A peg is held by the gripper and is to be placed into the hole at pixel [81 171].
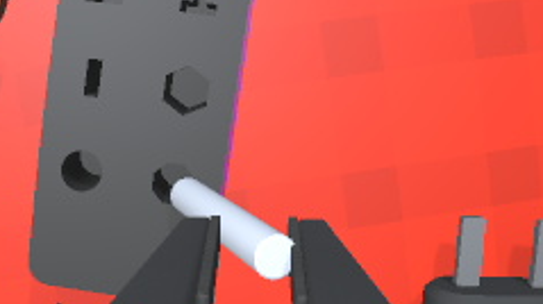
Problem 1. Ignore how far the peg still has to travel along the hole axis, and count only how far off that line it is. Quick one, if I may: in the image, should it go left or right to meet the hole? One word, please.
left
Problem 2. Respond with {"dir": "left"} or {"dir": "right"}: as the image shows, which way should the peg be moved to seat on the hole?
{"dir": "left"}
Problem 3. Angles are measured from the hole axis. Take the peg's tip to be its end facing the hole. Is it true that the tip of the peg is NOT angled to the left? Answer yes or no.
no
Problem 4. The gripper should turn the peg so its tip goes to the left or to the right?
So the tip goes to the right.
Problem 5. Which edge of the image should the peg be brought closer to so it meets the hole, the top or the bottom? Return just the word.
top
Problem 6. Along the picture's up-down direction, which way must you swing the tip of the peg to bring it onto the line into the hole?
Downward
